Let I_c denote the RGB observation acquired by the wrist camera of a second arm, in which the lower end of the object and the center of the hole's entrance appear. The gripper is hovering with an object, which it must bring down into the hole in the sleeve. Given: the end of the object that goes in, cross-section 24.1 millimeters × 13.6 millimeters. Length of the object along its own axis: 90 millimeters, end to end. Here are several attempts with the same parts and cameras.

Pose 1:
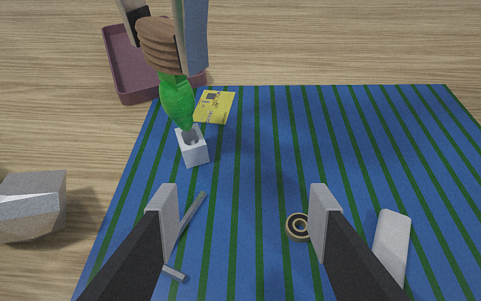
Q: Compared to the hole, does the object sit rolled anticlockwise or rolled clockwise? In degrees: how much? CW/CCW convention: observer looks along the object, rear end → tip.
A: 23 deg anticlockwise

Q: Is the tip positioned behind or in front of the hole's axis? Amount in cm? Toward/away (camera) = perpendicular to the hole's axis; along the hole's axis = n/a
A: 0.52 cm behind

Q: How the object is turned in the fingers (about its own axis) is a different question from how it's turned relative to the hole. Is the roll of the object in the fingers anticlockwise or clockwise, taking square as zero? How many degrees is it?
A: 3 deg clockwise

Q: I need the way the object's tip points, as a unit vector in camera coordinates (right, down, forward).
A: [0.03, 0.69, 0.72]

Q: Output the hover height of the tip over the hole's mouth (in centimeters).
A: 0.80

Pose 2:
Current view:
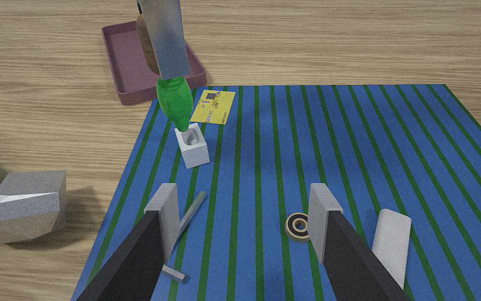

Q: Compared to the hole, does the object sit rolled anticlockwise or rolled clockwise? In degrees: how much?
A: 0 deg

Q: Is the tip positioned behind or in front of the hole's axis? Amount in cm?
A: 0.02 cm in front

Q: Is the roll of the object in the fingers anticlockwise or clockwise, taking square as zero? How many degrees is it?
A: 0 deg

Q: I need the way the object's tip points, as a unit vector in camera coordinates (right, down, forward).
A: [0.03, 0.69, 0.73]

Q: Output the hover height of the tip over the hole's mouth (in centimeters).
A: 1.31

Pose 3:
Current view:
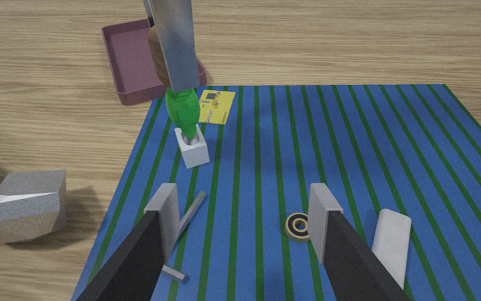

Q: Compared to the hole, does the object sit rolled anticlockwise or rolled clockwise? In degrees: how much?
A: 0 deg

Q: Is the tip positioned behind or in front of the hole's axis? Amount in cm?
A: 0.00 cm

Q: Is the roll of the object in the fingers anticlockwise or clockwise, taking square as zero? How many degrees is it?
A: 0 deg

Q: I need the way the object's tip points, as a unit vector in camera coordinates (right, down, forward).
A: [0.02, 0.67, 0.74]

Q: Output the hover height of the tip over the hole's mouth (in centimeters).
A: 0.36

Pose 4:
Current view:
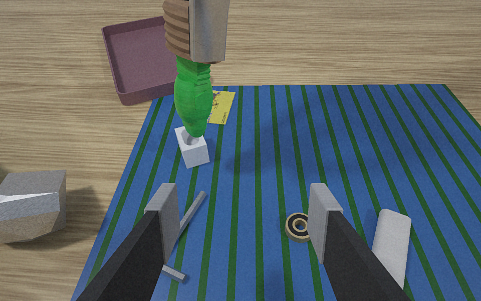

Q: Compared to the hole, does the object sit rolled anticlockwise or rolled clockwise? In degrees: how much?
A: 18 deg anticlockwise

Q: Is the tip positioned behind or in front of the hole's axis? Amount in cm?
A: 2.73 cm in front

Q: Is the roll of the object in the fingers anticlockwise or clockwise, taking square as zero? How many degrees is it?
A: 18 deg anticlockwise

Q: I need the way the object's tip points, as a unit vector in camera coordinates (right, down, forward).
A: [-0.09, 0.79, 0.61]

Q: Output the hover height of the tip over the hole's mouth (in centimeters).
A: 2.71

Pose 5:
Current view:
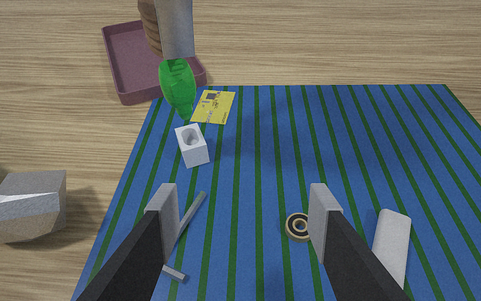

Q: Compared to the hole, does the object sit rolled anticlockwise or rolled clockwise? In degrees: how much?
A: 0 deg

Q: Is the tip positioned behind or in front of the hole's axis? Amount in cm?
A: 0.00 cm

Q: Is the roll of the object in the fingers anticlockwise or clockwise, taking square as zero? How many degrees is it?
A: 0 deg

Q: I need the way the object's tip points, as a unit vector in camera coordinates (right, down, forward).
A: [0.02, 0.67, 0.74]

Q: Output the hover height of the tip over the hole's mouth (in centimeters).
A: 2.58

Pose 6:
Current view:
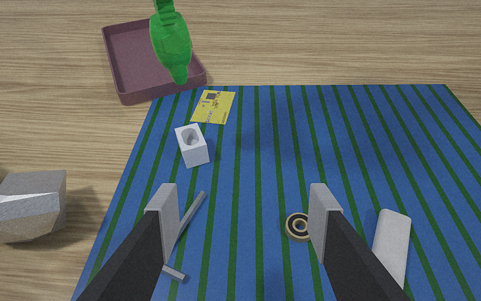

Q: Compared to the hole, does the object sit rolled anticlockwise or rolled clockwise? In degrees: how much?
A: 1 deg clockwise

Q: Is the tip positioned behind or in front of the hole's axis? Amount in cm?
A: 0.10 cm behind

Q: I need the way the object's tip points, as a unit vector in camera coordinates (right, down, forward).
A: [0.03, 0.70, 0.71]

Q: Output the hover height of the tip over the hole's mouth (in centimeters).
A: 5.87

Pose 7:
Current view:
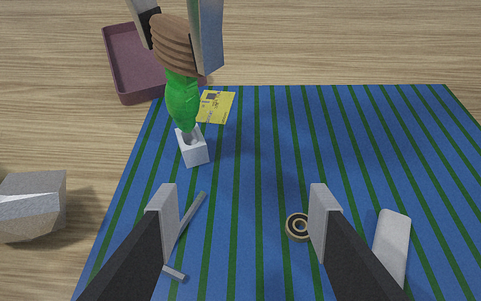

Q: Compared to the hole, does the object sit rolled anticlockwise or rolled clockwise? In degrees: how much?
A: 24 deg anticlockwise

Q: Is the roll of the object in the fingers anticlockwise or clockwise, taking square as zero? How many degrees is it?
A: 2 deg clockwise

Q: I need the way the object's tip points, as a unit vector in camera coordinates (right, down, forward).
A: [-0.09, 0.70, 0.71]

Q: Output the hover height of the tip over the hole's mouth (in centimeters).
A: 1.02

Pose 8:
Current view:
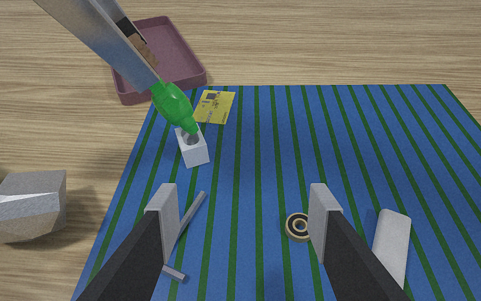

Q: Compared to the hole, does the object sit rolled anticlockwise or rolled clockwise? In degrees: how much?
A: 0 deg

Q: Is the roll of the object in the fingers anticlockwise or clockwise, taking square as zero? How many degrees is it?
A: 5 deg anticlockwise

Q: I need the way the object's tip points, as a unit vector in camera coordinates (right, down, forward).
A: [0.52, 0.70, 0.49]

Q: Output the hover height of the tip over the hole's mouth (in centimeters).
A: 0.63
